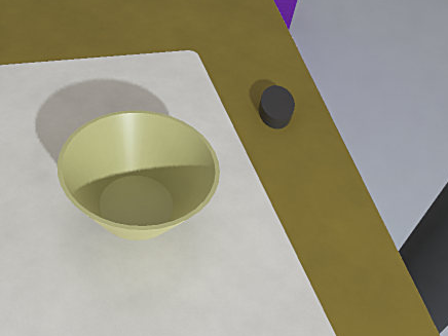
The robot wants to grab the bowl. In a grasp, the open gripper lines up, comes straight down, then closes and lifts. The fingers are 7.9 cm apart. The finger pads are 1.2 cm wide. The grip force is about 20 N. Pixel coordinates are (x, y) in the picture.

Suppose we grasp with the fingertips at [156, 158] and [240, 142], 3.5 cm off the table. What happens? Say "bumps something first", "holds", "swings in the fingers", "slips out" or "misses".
swings in the fingers
